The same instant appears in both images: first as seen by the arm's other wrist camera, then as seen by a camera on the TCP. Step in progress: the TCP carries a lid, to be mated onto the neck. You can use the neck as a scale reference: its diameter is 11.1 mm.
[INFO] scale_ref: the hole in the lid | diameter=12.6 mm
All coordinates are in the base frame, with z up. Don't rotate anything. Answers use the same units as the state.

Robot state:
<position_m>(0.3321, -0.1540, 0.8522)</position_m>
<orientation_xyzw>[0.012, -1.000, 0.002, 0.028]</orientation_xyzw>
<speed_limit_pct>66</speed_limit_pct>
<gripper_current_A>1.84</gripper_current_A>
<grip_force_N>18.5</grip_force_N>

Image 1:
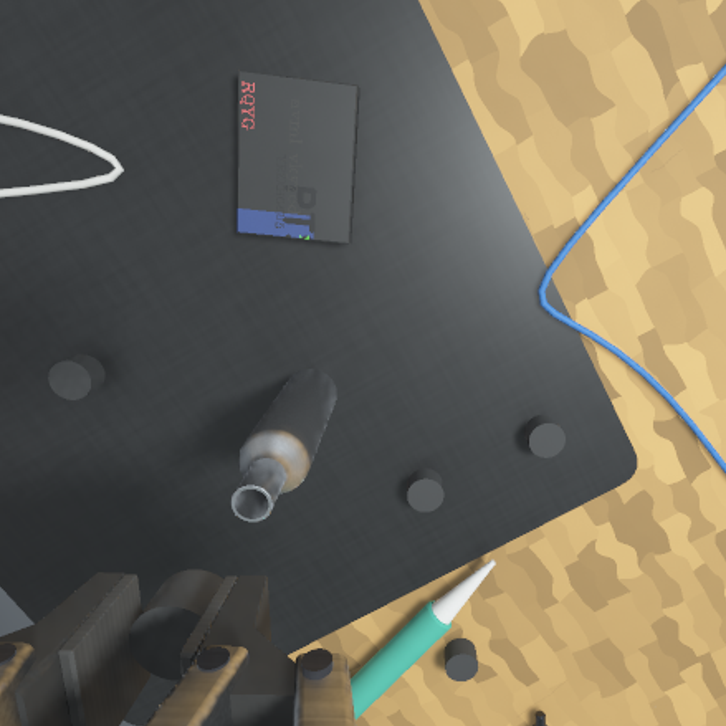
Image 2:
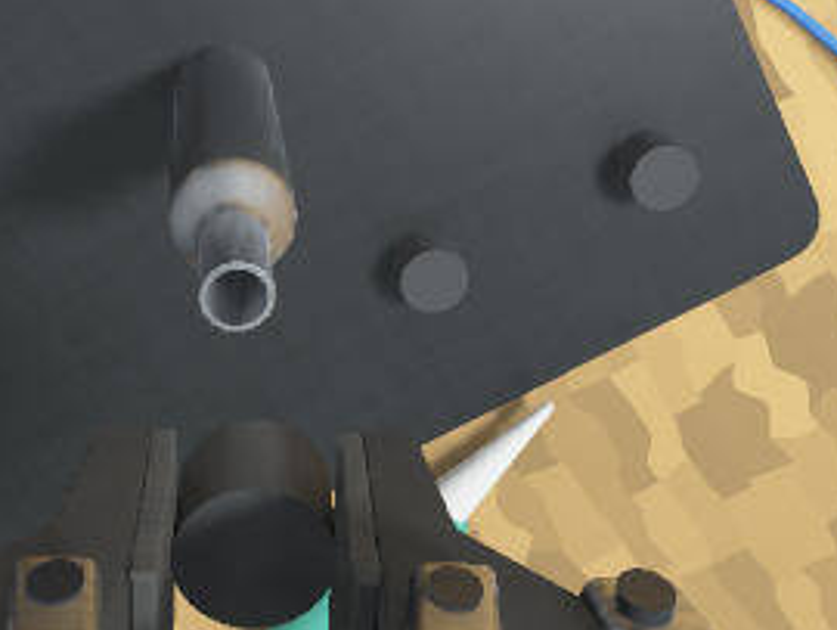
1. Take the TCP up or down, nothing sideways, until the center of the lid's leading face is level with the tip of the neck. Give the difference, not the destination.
(0.0000, 0.0000, -0.0426)

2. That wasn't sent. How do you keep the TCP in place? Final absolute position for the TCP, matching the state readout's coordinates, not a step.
(0.3321, -0.1540, 0.8522)
